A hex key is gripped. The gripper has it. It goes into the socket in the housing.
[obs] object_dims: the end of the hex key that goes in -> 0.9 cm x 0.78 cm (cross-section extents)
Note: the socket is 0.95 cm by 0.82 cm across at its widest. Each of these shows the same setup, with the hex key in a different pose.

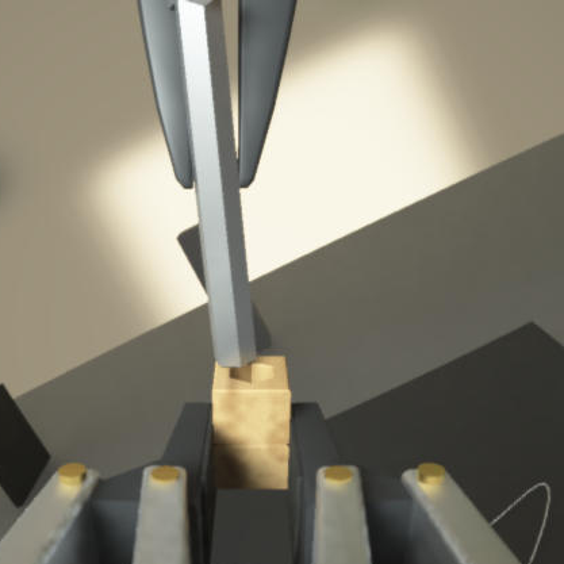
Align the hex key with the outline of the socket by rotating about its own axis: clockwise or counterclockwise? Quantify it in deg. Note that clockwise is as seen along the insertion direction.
clockwise, 15°

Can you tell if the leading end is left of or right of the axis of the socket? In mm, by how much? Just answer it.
left, 3 mm

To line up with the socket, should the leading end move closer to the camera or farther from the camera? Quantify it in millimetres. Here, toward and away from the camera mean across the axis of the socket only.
closer, 4 mm
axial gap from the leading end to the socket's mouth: 0 mm

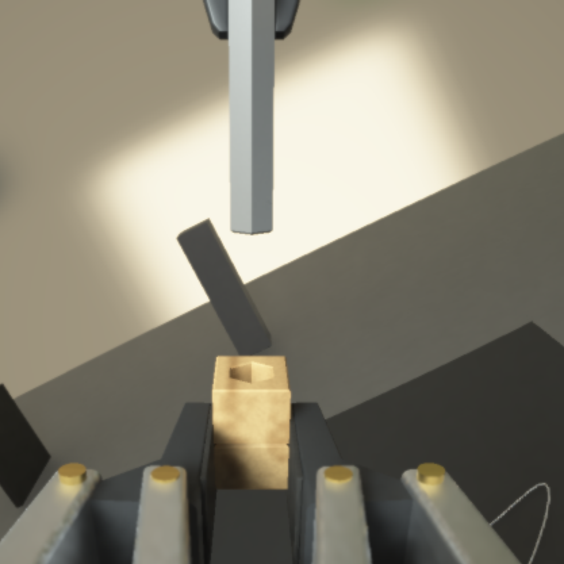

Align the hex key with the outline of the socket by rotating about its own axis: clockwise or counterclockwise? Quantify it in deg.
0°

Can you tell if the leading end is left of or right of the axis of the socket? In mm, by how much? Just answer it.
0 mm

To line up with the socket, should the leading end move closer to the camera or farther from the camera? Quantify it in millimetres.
0 mm
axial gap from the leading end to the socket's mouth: 29 mm

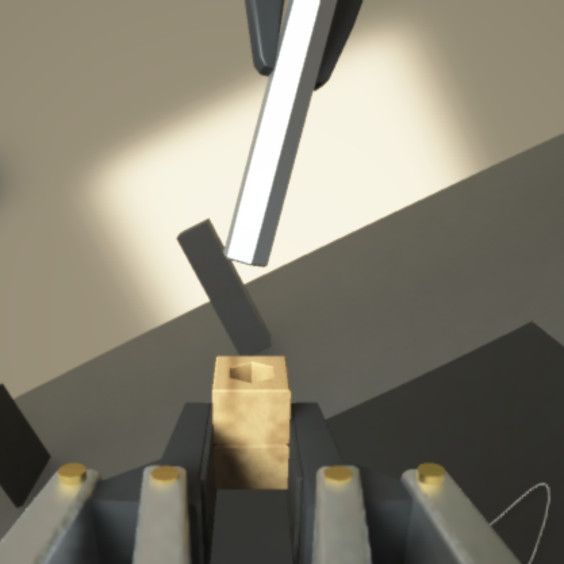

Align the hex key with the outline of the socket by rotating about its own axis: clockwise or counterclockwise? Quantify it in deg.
clockwise, 12°

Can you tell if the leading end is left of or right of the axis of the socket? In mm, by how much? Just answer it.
left, 1 mm

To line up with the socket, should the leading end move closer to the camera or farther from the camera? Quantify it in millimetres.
0 mm
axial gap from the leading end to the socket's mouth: 23 mm

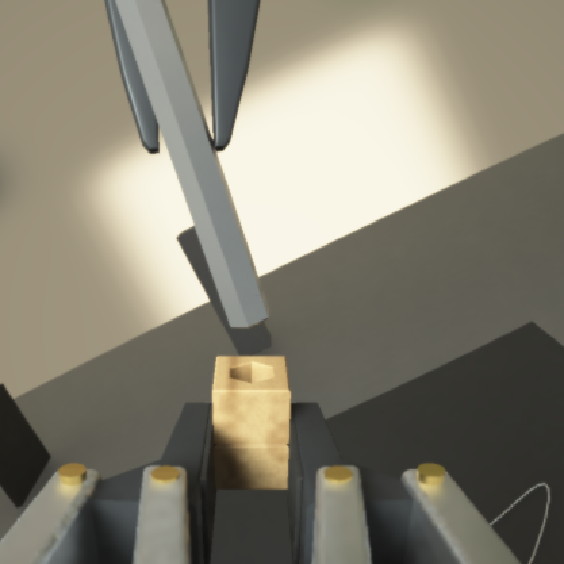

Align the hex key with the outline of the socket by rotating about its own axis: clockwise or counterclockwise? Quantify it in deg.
counterclockwise, 5°

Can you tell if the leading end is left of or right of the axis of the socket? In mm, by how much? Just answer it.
0 mm

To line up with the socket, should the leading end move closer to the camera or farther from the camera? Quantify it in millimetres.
closer, 4 mm
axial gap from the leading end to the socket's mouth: 9 mm

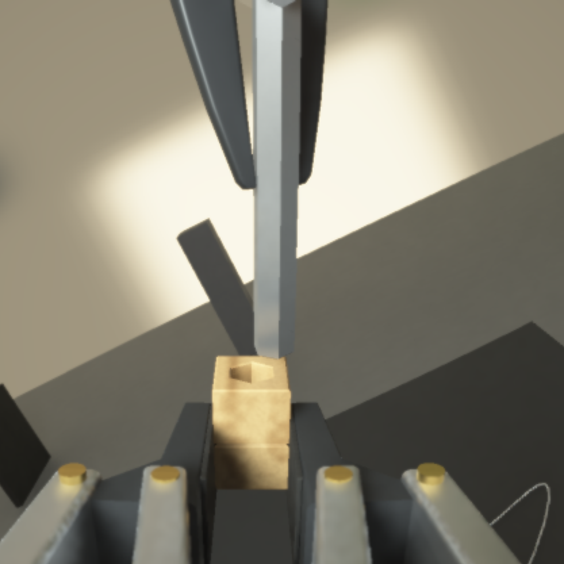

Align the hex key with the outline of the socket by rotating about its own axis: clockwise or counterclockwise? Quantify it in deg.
clockwise, 10°

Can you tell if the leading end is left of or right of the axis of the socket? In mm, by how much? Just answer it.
right, 5 mm

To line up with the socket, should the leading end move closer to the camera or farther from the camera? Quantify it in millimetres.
closer, 10 mm
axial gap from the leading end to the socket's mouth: 1 mm

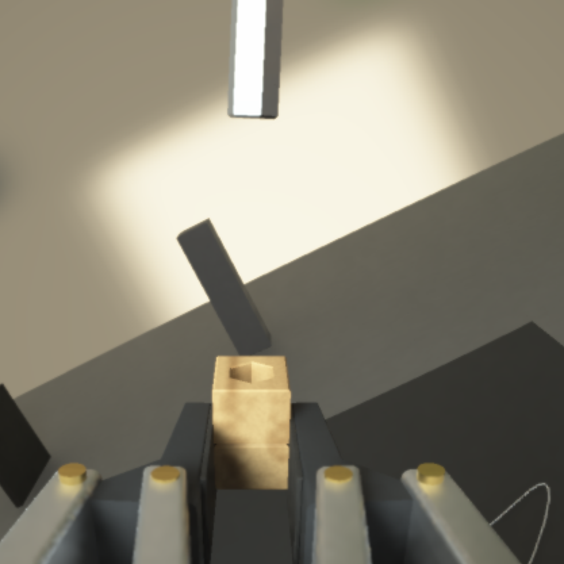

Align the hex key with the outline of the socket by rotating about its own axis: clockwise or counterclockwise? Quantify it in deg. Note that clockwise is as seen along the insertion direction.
clockwise, 16°

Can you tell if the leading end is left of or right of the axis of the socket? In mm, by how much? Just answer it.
0 mm

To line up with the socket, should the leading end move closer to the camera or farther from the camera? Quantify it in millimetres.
farther, 4 mm
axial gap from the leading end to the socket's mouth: 50 mm

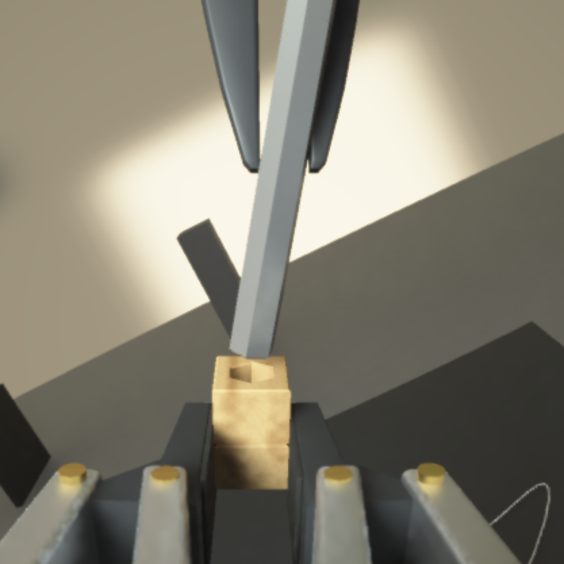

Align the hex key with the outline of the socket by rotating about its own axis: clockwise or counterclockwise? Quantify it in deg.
counterclockwise, 14°

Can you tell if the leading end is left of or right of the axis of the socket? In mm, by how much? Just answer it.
0 mm

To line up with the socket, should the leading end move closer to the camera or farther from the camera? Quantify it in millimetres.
0 mm
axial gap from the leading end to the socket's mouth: 5 mm

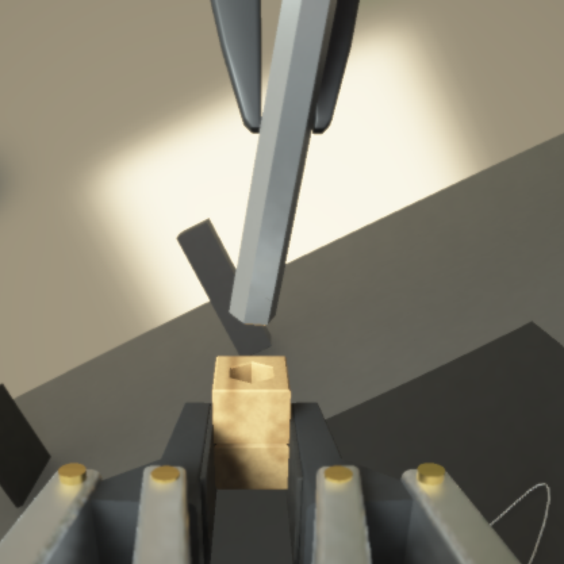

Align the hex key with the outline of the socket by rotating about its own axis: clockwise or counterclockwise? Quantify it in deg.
counterclockwise, 21°

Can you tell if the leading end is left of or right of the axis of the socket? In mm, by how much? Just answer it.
0 mm

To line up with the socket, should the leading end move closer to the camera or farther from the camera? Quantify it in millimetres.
farther, 1 mm
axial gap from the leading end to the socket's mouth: 12 mm
